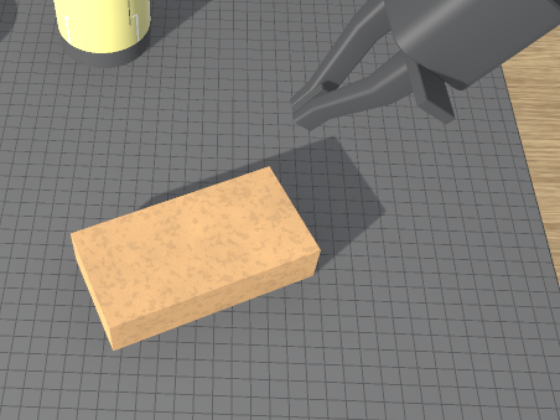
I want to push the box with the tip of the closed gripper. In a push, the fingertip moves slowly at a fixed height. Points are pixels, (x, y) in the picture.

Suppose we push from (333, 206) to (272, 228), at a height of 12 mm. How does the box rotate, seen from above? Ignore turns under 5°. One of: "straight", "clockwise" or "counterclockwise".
straight

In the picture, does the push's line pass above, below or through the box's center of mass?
Through it

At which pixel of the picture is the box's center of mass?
(194, 255)

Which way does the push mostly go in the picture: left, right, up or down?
left
